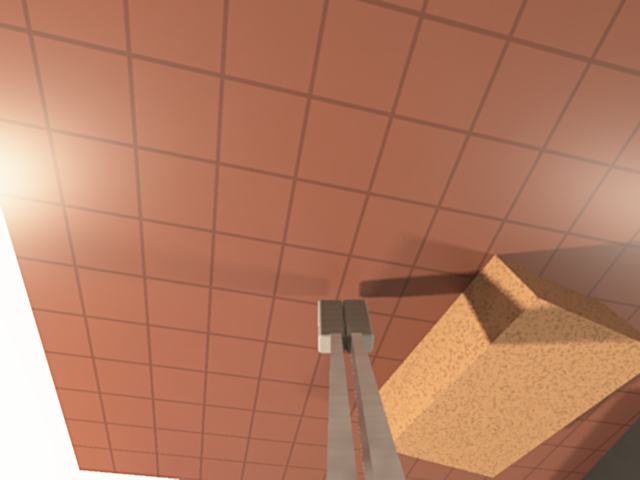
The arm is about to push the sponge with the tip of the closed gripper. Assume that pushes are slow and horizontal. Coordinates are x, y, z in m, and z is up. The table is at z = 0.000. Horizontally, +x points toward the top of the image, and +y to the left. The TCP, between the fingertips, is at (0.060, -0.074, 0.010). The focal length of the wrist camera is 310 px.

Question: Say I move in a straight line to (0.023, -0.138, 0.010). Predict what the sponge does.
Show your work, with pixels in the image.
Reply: The push goes from (341, 307) to (476, 368).
In the image, it goes mostly right.
The center of mass is at (493, 378). Projected to the push's height, it's at (489, 371).
The push's line passes through the center of mass.
Pushing right, through the center of mass, slides it with almost no turn.
Answer: It slides along with almost no turn.
